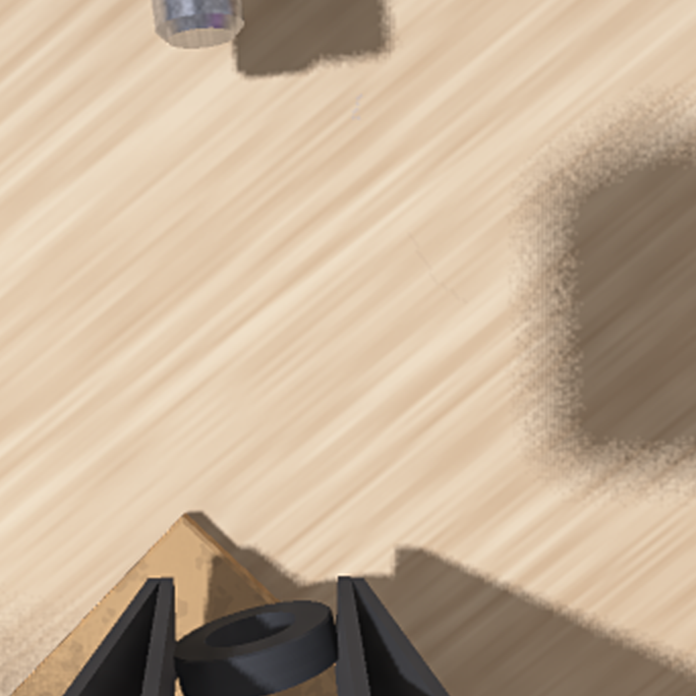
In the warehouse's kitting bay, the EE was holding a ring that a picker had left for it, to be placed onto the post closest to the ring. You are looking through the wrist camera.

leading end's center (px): (250, 629)
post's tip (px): (201, 38)
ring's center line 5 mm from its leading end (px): (260, 666)
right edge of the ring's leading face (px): (330, 607)
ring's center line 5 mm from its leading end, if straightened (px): (255, 668)
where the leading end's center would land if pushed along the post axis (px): (177, 38)
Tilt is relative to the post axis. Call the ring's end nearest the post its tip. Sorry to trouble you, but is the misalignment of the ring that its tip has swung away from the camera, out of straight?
No
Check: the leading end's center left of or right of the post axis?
left
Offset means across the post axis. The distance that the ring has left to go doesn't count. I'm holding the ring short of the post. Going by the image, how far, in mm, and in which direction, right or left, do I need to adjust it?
2.7 mm, right
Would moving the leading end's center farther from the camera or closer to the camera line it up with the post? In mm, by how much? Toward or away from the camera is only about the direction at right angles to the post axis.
farther, 0.9 mm
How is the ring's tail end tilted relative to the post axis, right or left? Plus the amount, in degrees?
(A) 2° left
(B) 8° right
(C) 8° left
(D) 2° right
B
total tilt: 9°
